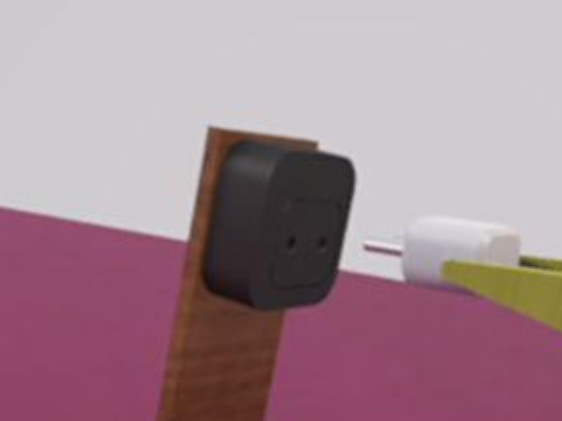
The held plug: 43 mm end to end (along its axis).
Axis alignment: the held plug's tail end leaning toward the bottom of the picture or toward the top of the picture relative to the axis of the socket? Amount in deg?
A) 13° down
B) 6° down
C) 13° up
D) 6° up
D

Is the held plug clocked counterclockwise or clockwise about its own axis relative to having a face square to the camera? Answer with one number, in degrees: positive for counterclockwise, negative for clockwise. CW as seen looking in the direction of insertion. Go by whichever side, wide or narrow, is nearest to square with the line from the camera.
6
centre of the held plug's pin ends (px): (380,243)
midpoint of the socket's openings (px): (307,244)
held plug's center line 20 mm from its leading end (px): (434,252)
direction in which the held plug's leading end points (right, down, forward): [-0.86, -0.17, 0.49]
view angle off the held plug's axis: 62°
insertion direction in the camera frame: [-0.84, -0.27, 0.48]
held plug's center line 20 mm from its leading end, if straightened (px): (433,258)
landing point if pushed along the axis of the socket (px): (311,223)
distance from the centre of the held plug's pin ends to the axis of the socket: 7.4 mm
